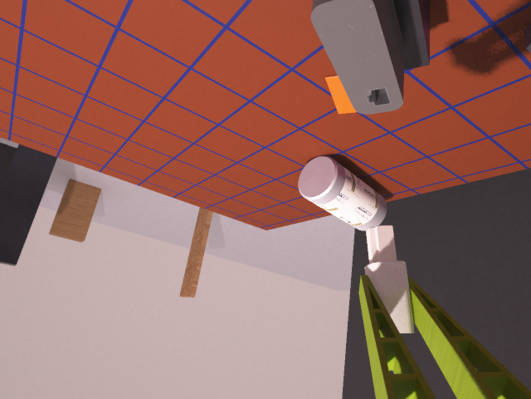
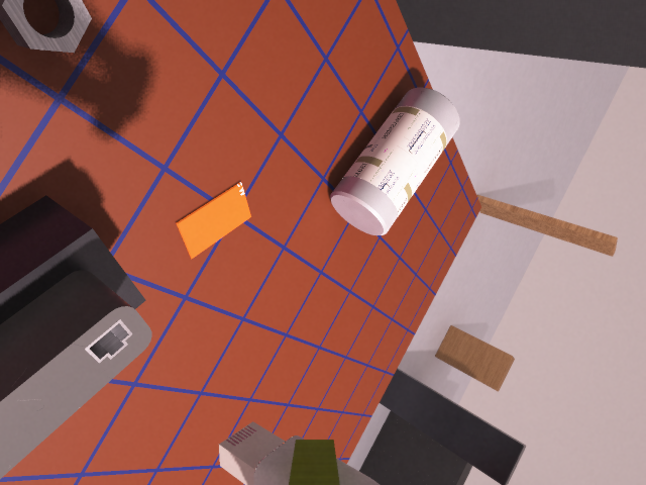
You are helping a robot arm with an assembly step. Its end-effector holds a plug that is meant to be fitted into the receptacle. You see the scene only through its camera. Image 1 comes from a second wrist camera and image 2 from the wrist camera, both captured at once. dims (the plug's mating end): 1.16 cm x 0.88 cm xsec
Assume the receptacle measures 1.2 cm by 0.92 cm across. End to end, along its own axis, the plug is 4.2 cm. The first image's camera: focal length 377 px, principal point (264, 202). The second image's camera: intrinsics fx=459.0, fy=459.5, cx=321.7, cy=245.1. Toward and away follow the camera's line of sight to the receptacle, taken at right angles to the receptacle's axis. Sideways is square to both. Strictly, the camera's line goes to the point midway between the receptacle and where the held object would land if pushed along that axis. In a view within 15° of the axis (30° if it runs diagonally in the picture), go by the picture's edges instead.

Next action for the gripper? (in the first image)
Tilt the plug's tail end 9° to the left and 4° nearer to the camera, pivoting on its tip. Roll it 30° anticlockwise, as seen from its tail end. Shift the plug 3 mm to the left and 3 mm nearer to the camera. Then push it straight in.
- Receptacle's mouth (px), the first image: (380, 97)
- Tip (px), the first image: (380, 228)
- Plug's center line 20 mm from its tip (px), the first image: (385, 275)
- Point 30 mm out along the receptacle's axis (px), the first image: (376, 151)
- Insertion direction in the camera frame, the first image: [0.15, -0.93, 0.34]
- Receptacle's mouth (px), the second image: (109, 341)
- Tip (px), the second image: (236, 442)
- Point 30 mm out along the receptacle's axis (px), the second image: (156, 387)
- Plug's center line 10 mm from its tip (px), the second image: (262, 460)
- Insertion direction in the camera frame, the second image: [-0.74, -0.35, 0.57]
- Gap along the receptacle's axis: 66 mm
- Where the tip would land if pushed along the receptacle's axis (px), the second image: (115, 329)
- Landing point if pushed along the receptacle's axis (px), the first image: (386, 100)
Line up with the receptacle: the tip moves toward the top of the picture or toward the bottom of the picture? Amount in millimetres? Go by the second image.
4 mm down
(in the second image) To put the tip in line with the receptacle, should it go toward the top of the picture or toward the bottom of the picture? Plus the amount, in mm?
4 mm down
